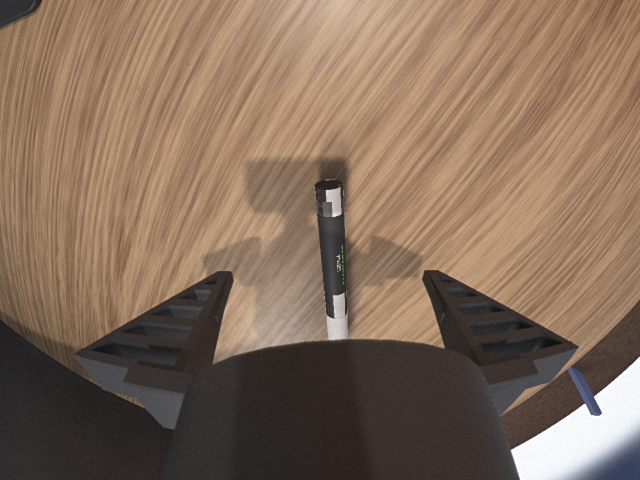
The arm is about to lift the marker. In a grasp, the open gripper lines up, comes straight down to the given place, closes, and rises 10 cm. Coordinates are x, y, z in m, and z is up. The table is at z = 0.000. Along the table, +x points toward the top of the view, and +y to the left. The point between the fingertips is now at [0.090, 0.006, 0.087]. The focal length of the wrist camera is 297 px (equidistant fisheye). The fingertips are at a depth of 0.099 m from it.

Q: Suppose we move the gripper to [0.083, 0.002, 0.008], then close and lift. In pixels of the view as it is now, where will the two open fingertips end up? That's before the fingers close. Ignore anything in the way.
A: [273, 199] and [387, 199]

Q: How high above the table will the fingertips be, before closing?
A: 0.008 m

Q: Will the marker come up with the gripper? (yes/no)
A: yes

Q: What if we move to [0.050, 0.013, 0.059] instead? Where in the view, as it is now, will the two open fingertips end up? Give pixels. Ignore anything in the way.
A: [245, 303] and [377, 303]

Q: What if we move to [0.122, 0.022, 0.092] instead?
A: [163, 198] and [397, 194]

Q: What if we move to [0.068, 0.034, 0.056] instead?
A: [201, 270] and [338, 271]

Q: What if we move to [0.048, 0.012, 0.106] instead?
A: [231, 386] and [397, 385]
